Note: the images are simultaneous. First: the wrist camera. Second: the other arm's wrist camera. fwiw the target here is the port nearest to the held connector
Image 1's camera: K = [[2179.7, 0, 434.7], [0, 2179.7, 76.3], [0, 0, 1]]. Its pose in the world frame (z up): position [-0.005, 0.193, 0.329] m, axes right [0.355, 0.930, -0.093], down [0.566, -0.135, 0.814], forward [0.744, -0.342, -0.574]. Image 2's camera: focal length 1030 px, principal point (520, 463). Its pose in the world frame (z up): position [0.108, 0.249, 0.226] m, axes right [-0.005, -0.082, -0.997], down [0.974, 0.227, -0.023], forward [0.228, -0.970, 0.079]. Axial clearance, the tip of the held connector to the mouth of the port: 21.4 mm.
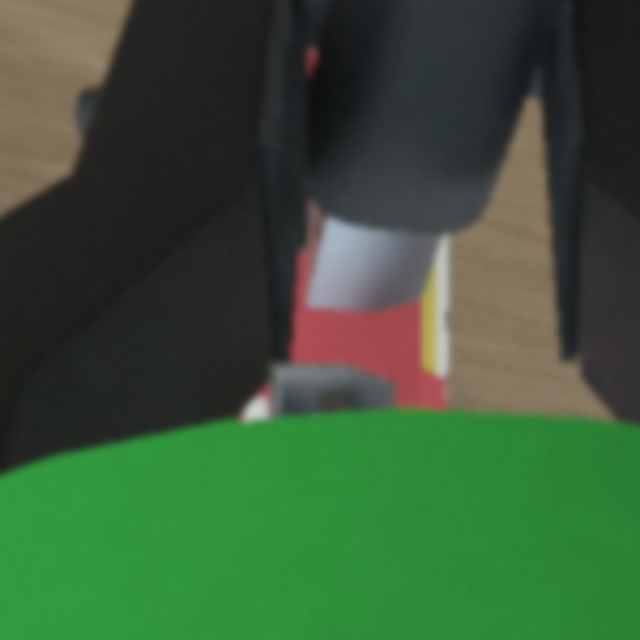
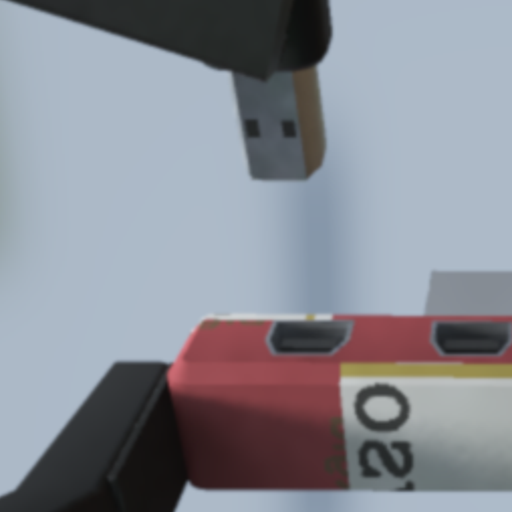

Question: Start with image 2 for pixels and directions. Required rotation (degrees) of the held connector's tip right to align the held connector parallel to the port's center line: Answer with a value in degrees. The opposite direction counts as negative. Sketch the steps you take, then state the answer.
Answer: Tip at (284, 164)
10 mm back along its center line: (269, 69)
If it were straight, that would be at (273, 62)
The difference has a component of 4.0 px left
At about 10.46 px/mm, that's 4.0 / 10.46 = 0.4 mm
Its tail end leans asin(0.4 / 10) = 2° that way, so its tip points right
So: -2
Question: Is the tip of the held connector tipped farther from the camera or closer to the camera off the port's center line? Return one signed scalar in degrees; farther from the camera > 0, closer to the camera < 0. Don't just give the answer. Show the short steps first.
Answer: Tip at (284, 164)
10 mm back along its center line: (269, 69)
If it were straight, that would be at (273, 62)
The difference has a component of 4.4 px closer to the camera
At about 2.36 px/mm, that's 4.4 / 2.36 = 1.9 mm
Its tail end leans asin(1.9 / 10) = 11° that way, so its tip points farther from the camera
So: +11
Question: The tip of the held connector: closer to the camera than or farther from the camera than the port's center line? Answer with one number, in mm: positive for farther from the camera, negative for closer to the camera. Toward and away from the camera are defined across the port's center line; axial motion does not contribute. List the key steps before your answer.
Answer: Image 2: tip at (284, 164), port at (308, 337)
Image 1: tip at (364, 258), port at (331, 424)
Let g be the gap along the axis, d the offset away from image 2's camera, and s the offset to the right in image 2
s ≈ -0.5 mm
In image 2 it looks 17.9 mm out along the axis: 0.9 g + 0.44 d = 17.9
In image 1 it looks 3.1 mm across the axis (right is positive): -1.0 d - 0.09 s = 3.1
Solving: g = 21.4 mm, d = -3.1 mm
So: -3.1
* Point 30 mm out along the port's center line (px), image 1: (308, 183)
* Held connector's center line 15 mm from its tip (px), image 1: (404, 120)
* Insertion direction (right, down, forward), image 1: [0.01, 0.61, 0.79]
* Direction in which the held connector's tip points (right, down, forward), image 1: [-0.18, 0.60, 0.78]
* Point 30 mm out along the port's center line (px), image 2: (278, 70)
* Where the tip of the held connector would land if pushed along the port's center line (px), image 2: (305, 349)
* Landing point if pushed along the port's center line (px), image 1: (375, 422)
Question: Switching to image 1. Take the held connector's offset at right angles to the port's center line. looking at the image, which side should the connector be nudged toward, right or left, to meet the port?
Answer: left
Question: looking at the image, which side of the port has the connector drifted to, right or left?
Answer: right
